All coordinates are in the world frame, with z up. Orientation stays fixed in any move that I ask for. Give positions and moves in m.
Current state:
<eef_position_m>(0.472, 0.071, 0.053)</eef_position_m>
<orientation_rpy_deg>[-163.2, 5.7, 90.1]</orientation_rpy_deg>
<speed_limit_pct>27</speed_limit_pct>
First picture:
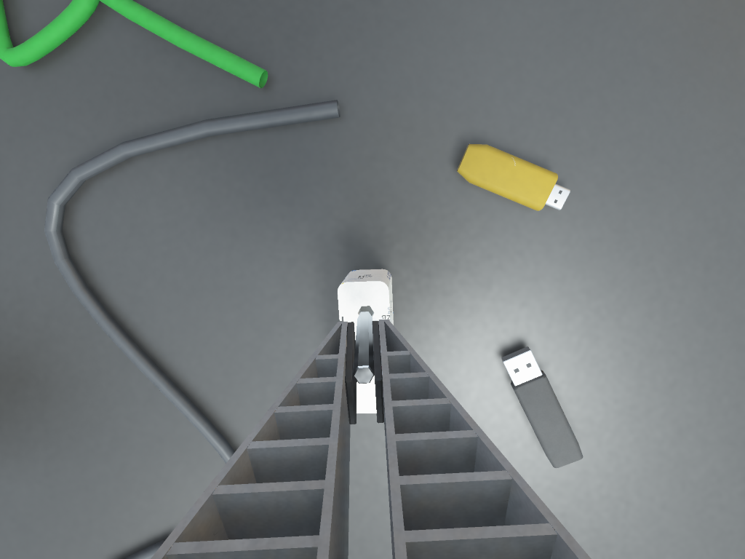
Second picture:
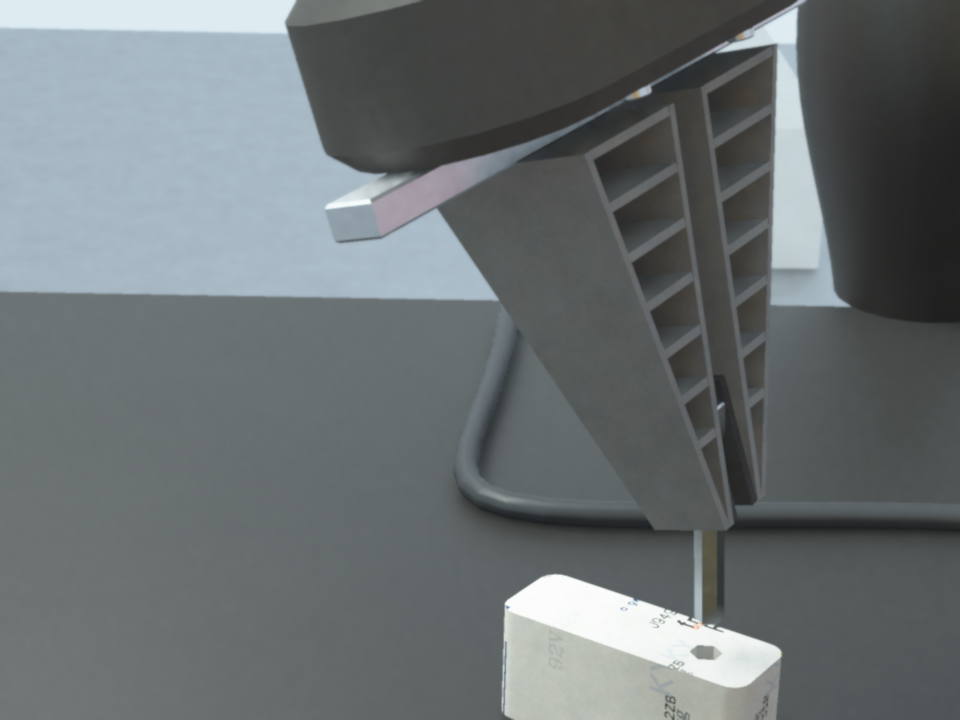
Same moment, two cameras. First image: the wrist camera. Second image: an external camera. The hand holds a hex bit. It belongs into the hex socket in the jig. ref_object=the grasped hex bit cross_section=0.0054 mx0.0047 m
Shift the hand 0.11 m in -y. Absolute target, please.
(0.472, -0.039, 0.053)

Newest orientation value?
[-163.2, 5.7, 90.1]
